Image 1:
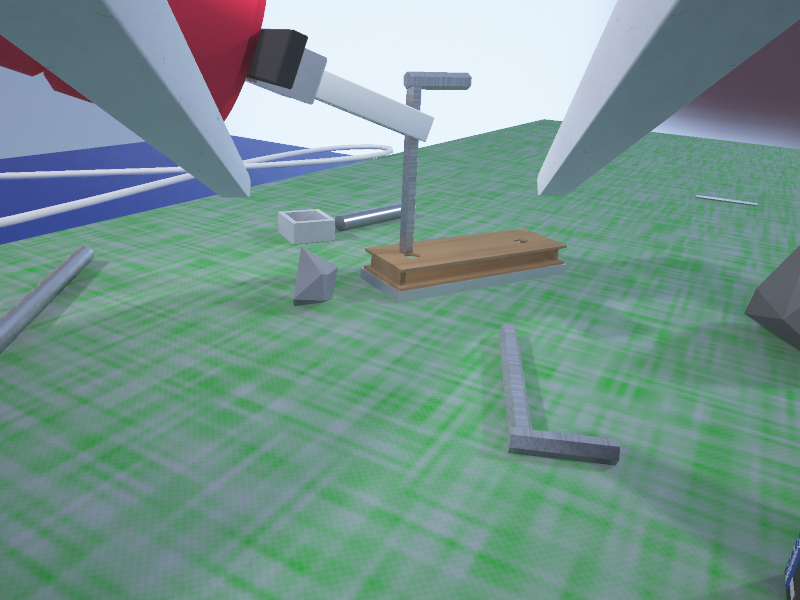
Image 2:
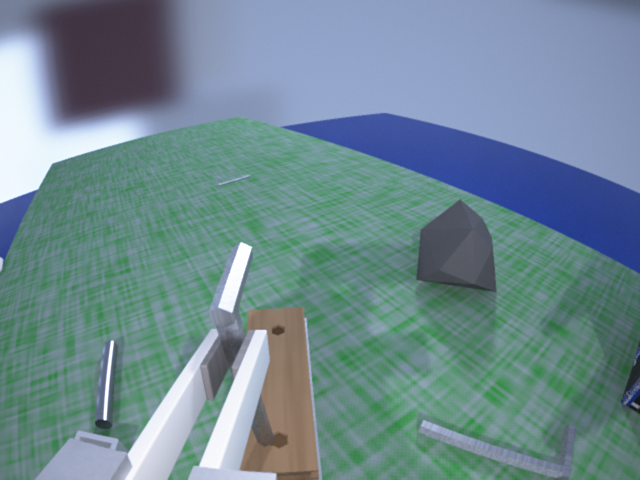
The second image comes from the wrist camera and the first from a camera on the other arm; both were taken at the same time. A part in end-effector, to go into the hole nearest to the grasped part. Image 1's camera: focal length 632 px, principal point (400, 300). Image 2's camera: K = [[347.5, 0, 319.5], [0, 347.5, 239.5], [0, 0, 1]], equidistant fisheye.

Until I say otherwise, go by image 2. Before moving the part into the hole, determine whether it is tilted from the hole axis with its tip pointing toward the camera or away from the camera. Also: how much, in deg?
1.0 deg away
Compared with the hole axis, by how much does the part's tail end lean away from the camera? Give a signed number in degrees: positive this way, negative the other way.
-1.0
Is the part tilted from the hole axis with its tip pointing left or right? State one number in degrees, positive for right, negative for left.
+0.8
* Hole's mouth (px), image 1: (412, 255)
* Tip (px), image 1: (406, 251)
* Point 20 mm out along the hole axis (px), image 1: (415, 216)
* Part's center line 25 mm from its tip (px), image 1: (408, 203)
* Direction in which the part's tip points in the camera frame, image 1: [-0.04, 0.92, 0.38]
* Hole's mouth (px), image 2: (278, 439)
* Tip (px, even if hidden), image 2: (265, 439)
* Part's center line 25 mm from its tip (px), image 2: (256, 413)
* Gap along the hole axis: 0.2 mm
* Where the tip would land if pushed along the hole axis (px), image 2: (265, 440)
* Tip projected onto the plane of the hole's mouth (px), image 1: (406, 251)
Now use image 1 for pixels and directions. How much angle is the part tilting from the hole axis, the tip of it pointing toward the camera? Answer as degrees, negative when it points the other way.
-0.1
